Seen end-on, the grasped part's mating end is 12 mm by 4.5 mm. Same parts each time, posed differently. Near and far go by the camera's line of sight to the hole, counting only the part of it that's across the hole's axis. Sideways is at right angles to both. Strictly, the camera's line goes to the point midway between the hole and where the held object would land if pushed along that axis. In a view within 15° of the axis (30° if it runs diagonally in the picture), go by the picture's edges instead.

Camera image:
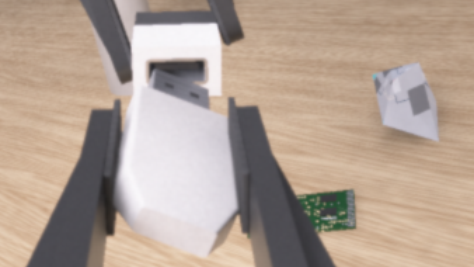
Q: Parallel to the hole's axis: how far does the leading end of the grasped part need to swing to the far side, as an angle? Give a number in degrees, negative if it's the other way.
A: 0
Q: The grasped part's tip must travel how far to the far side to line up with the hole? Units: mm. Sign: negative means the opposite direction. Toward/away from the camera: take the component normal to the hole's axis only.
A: 1.8
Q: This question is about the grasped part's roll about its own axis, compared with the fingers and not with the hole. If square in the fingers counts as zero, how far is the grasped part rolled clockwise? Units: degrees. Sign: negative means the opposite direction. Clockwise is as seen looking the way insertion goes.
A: 23
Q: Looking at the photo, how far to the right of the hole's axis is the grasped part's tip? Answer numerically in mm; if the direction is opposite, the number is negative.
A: 0.1
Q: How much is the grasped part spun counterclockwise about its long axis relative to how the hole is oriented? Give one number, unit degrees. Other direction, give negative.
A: -23
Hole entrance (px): (176, 71)

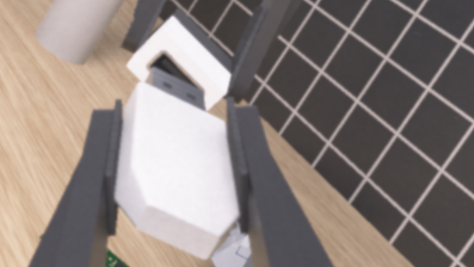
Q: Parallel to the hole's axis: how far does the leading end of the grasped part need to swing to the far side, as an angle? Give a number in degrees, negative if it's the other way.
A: 2
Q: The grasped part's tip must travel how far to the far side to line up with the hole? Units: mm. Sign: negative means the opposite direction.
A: 2.8
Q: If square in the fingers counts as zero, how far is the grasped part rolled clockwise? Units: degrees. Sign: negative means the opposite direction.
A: 29
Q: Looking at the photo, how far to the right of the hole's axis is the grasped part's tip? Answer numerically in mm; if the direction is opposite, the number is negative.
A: 0.4
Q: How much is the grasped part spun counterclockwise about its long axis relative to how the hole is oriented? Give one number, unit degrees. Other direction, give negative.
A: 16
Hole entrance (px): (175, 79)

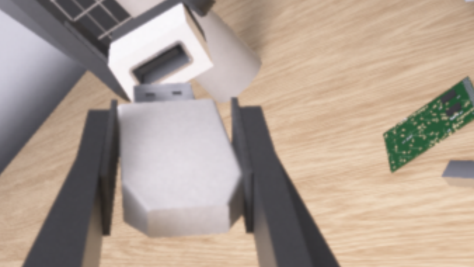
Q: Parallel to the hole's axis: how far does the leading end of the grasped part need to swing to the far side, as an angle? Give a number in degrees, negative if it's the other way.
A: -2
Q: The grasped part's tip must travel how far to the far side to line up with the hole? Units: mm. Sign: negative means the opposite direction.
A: -1.7
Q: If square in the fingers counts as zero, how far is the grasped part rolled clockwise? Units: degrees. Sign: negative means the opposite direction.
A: 0
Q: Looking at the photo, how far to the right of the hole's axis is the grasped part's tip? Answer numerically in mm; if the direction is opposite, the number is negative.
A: -0.4
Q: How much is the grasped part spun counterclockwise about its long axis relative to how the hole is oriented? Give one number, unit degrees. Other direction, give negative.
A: -29
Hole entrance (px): (161, 65)
